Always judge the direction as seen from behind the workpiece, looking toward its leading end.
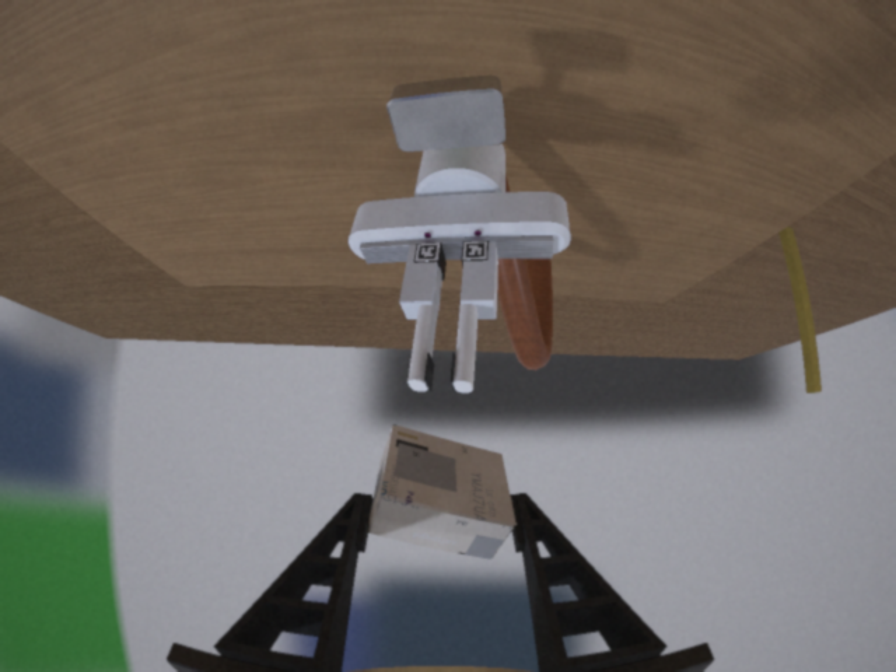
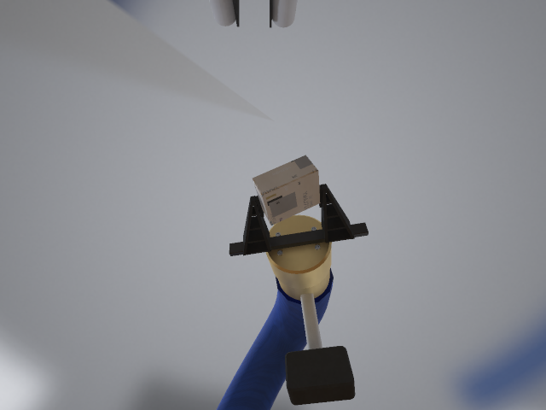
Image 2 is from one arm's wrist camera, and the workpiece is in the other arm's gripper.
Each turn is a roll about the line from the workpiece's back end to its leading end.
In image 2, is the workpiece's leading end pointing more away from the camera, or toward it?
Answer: toward
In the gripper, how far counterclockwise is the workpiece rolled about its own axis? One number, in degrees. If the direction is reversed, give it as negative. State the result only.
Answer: -19
